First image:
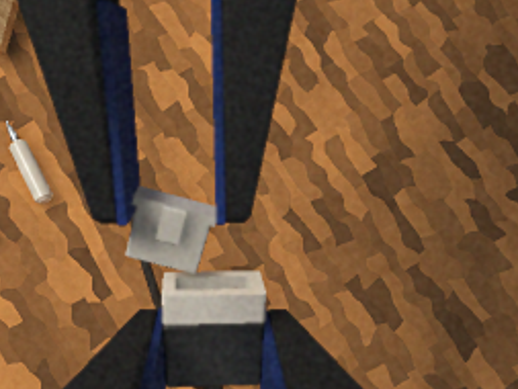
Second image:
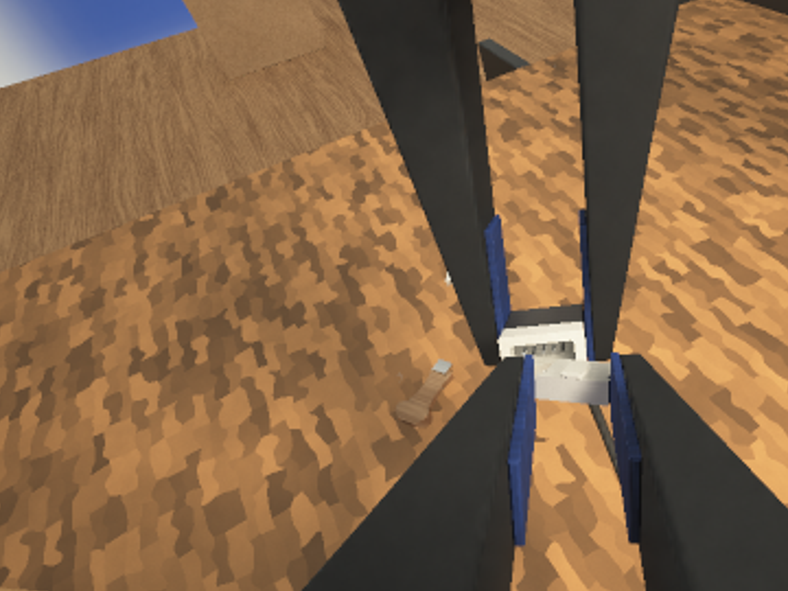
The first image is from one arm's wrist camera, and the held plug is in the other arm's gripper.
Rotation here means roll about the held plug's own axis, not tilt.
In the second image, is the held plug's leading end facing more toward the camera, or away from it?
Away
